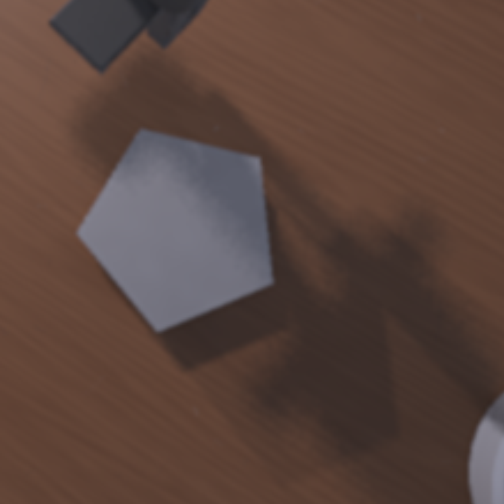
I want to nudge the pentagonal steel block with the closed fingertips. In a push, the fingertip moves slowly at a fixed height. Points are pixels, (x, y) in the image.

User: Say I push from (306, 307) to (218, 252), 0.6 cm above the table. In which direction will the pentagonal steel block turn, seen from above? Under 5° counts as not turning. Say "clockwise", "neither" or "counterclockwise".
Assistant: neither
